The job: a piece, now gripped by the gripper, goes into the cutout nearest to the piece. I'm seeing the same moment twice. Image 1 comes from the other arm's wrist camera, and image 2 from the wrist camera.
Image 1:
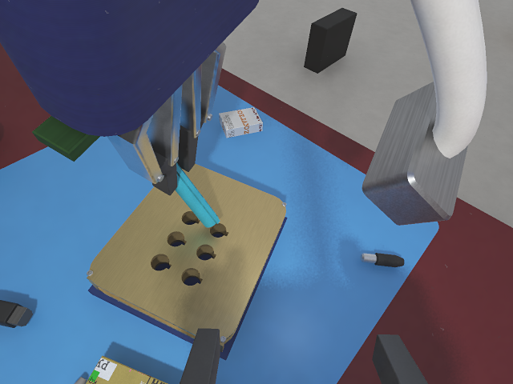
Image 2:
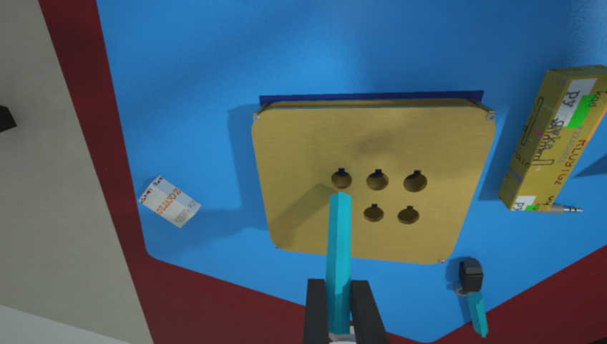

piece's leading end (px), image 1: (211, 221)
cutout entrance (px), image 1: (218, 230)
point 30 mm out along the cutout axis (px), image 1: (218, 212)
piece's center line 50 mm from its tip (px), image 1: (178, 180)
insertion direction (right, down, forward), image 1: [-0.11, 0.58, 0.80]
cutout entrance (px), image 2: (341, 180)
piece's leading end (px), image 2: (340, 197)
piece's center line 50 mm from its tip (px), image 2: (338, 278)
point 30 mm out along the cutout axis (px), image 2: (339, 207)
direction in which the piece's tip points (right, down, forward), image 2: [0.09, -0.90, 0.43]
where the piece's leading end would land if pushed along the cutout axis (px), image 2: (341, 188)
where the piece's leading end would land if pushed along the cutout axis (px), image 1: (211, 227)
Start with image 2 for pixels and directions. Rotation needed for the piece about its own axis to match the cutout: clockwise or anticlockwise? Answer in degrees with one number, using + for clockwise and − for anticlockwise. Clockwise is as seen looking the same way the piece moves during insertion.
-4
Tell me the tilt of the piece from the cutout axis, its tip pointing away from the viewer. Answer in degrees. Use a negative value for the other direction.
-34
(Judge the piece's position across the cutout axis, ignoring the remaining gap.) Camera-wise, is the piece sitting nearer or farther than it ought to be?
farther
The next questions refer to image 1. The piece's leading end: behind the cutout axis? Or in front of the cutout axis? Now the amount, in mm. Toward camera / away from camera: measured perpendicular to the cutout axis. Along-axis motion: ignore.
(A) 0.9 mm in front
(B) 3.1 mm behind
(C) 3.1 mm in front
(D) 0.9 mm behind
B
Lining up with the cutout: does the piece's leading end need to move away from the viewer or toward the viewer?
toward
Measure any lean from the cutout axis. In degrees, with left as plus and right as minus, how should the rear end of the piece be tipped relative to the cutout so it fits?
-30°
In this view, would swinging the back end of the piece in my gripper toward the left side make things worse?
Yes
